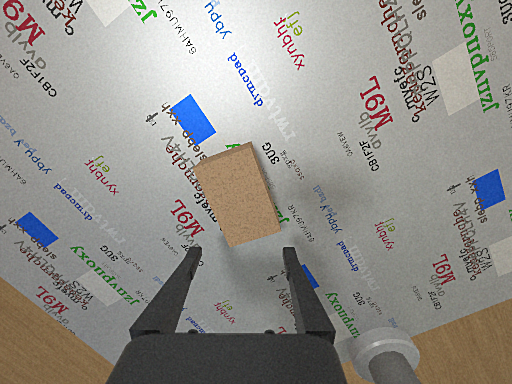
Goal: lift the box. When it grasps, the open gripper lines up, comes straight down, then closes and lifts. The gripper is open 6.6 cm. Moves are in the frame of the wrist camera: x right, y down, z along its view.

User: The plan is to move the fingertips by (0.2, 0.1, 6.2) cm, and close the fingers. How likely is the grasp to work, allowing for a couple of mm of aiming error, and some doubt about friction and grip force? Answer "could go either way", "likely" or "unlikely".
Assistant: unlikely
